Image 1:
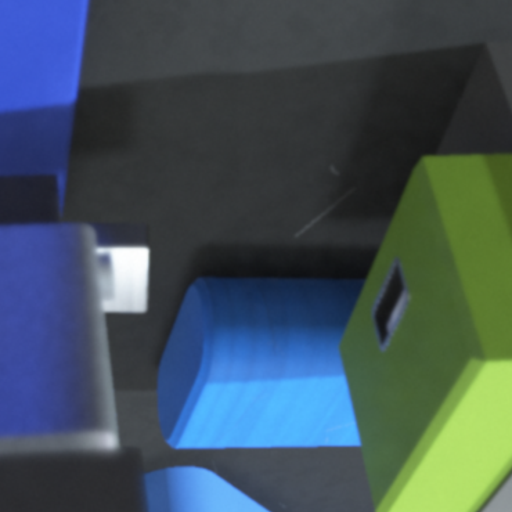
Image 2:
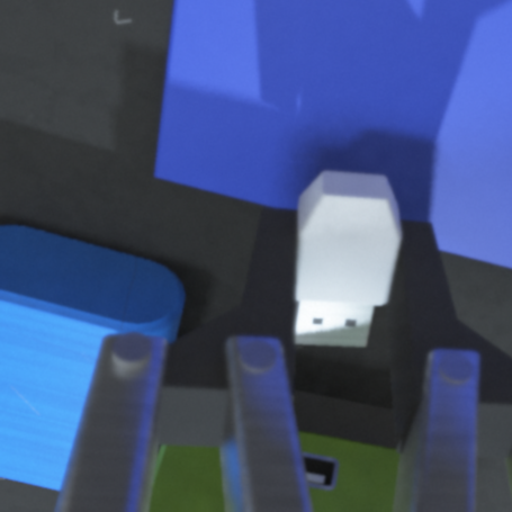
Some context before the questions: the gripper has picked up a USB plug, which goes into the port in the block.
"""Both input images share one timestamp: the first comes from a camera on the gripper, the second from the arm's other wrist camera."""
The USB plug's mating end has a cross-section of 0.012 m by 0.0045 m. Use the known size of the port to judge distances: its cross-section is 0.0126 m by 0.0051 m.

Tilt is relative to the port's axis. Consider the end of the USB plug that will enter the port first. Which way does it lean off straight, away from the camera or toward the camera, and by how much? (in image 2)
Toward the camera, 5°

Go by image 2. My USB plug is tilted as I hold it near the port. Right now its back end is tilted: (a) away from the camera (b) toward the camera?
a

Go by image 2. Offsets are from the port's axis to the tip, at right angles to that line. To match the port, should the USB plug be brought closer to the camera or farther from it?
Closer

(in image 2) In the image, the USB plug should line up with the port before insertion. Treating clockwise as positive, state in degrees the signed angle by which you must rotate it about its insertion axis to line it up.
+10°

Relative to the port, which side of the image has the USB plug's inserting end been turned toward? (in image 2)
Right
